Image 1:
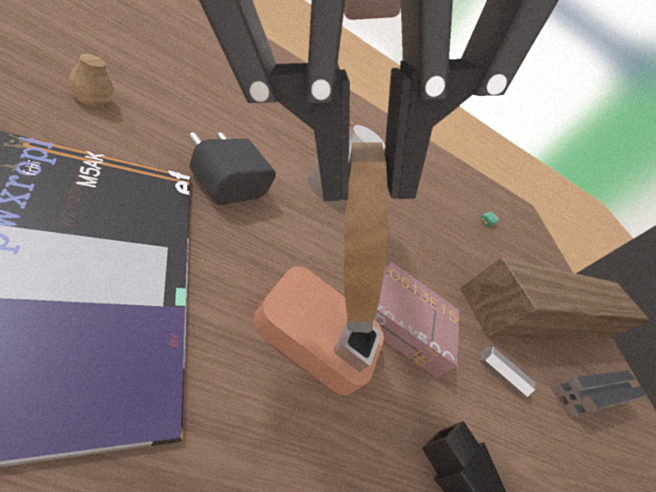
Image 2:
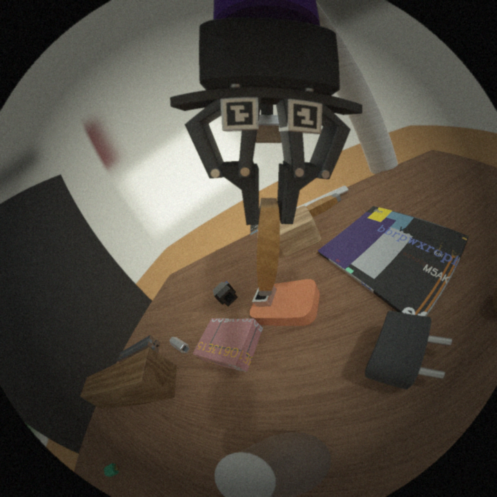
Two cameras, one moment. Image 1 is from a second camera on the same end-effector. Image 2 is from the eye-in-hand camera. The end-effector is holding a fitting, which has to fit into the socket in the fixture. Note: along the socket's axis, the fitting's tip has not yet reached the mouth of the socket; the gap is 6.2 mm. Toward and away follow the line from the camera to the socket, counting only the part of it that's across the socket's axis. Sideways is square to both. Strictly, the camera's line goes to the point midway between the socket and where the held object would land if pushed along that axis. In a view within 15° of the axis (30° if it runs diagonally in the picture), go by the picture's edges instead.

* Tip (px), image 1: (359, 319)
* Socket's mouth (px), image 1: (362, 338)
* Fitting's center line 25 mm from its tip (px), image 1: (361, 278)
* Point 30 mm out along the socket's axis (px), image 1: (402, 305)
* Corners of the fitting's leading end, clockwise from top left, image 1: (349, 308), (370, 308), (371, 332), (348, 331)
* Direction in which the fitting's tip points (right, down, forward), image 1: [0.02, 0.80, 0.60]
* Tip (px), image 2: (264, 289)
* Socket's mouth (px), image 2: (262, 292)
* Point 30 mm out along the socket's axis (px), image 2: (245, 269)
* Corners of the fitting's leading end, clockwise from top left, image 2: (259, 283), (270, 283), (270, 295), (259, 295)
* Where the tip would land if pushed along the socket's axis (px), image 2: (268, 293)
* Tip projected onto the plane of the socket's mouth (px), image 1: (352, 326)
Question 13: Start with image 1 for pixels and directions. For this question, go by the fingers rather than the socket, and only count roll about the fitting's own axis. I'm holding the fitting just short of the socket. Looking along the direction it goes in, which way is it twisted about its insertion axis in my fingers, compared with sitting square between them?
Clockwise
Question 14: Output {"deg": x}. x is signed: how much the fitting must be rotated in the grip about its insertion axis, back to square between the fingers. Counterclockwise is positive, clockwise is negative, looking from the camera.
{"deg": 5}
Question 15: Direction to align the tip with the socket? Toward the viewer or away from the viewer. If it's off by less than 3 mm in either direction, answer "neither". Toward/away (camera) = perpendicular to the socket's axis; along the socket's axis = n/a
neither
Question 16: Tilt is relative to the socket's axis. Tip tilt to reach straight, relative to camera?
15° toward the camera.
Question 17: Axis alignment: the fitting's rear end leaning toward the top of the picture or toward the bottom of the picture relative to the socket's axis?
Up
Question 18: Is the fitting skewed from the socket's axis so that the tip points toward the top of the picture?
No
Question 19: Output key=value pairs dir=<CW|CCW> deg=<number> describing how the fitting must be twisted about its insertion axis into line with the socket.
dir=CW deg=19
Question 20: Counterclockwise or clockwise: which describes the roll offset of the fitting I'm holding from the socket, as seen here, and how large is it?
Counterclockwise, 19°.
